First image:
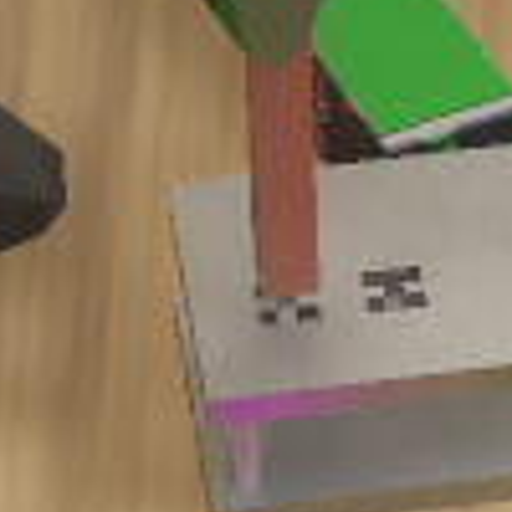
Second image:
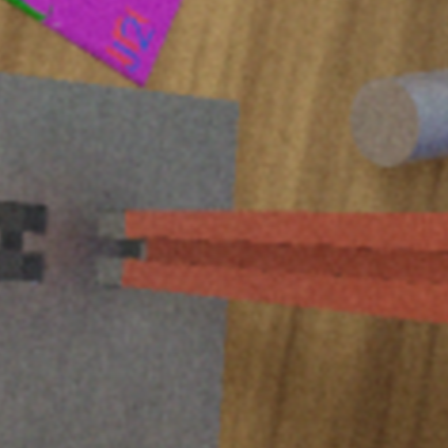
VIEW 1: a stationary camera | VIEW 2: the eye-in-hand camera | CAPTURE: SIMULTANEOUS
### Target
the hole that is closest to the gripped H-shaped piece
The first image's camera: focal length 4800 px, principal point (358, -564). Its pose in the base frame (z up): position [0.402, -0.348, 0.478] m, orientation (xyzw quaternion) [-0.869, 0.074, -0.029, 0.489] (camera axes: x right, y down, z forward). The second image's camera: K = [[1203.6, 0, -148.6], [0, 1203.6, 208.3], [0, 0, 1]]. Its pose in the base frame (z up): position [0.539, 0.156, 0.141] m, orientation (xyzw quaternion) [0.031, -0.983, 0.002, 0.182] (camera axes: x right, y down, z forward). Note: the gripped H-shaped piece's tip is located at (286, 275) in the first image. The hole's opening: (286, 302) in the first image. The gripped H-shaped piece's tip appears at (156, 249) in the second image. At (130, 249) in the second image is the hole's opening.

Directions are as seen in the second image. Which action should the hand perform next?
It's lined up and straight, so slide it straight in.
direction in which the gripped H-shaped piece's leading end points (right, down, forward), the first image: [0.02, 0.85, 0.52]
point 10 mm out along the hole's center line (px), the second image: (185, 252)
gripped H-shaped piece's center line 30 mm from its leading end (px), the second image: (368, 263)
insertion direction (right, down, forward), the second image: [-0.36, -0.01, 0.93]
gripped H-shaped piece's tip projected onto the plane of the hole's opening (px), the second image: (129, 248)
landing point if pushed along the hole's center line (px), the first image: (287, 302)
